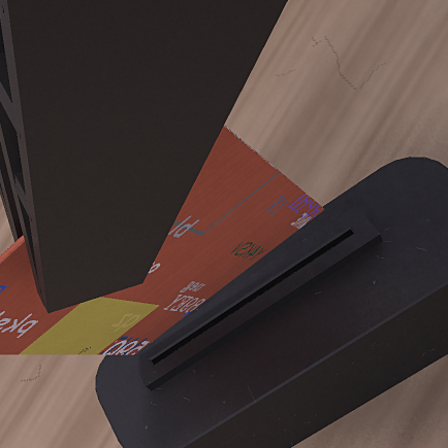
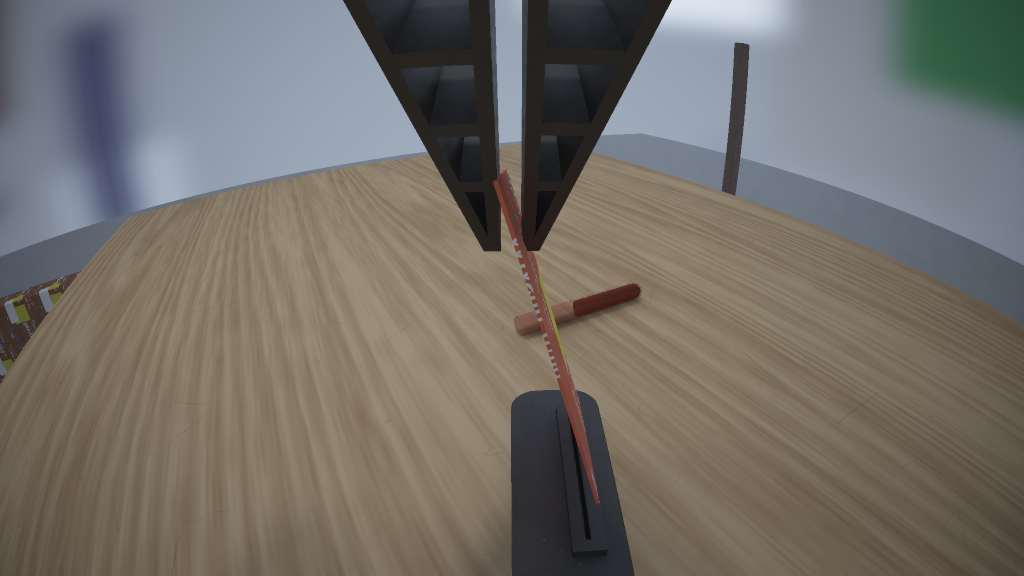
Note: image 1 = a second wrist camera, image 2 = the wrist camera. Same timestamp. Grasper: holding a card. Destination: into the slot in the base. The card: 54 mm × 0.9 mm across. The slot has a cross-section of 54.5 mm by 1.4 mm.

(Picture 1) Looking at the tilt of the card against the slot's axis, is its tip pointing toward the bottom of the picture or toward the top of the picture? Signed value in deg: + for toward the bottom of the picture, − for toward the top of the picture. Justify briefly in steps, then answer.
Tip at x=223, y=284
30 mm back along its center line: x=176, y=273
If it were straight, that would be at x=175, y=223
The difference has a component of 45.2 px toward the bottom of the picture
At about 4.48 px/mm, that's 45.2 / 4.48 = 10.1 mm
Its tail end leans asin(10.1 / 30) = 20° that way, so its tip points toward the top of the picture
Answer: -20

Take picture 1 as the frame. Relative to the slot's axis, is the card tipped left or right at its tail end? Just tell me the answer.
left
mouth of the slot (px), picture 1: x=248, y=298
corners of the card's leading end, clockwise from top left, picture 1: x=137, y=348, x=316, y=210, x=319, y=214, x=139, y=351
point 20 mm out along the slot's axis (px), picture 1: x=220, y=261
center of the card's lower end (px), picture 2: x=586, y=445
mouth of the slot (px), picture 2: x=578, y=467
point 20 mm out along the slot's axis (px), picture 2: x=584, y=423
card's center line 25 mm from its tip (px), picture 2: x=567, y=380
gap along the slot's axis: 7.5 mm
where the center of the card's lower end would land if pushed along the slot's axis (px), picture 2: x=584, y=461
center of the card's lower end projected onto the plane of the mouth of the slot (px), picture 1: x=233, y=297

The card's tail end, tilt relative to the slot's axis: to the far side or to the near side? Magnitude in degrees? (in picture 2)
6 degrees to the far side
